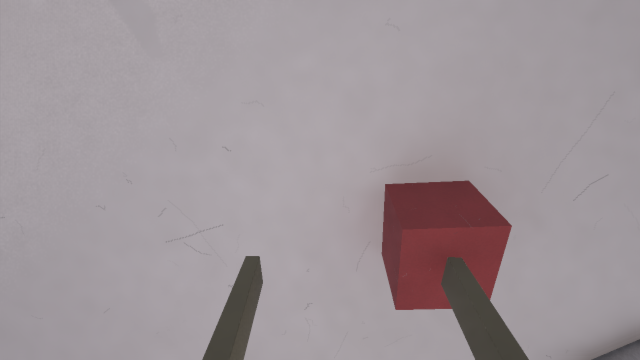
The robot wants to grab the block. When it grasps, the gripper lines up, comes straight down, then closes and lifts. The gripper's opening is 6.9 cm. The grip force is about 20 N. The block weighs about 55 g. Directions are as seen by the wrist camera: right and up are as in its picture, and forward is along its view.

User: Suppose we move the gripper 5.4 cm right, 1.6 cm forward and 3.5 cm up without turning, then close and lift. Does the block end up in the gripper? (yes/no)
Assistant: no

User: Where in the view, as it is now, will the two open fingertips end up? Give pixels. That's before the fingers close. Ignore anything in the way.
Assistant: [393, 177] and [554, 177]

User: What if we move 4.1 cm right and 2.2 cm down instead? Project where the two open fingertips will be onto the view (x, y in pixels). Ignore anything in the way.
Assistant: [367, 326] and [551, 328]
